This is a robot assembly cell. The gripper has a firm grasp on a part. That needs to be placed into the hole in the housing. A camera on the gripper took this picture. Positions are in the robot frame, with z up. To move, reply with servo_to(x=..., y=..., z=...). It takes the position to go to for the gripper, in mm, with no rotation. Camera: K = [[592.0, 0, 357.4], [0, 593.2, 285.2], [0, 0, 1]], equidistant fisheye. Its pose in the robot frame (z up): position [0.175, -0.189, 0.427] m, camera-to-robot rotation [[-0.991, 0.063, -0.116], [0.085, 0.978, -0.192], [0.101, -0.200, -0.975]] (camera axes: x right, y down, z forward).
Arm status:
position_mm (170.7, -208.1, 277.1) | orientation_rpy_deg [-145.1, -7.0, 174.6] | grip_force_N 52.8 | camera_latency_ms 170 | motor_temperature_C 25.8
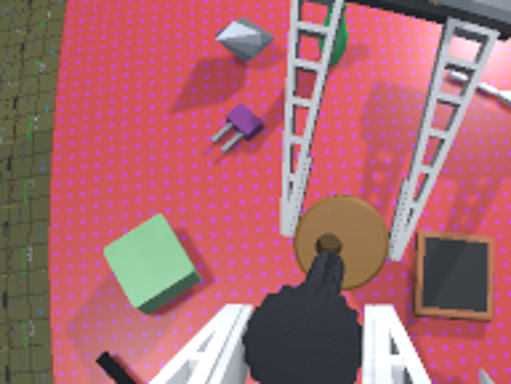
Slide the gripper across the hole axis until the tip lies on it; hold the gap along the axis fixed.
servo_to(x=172.2, y=-209.1, z=277.3)

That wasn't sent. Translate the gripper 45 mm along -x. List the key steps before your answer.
Now at (170.7, -208.1, 277.1)
Move by (-45.0, 0.0, 0.0)
x: 170.7 - 45.0 = 125.7
y: -208.1 + 0.0 = -208.1
z: 277.1 + 0.0 = 277.1
Answer: servo_to(x=125.7, y=-208.1, z=277.1)
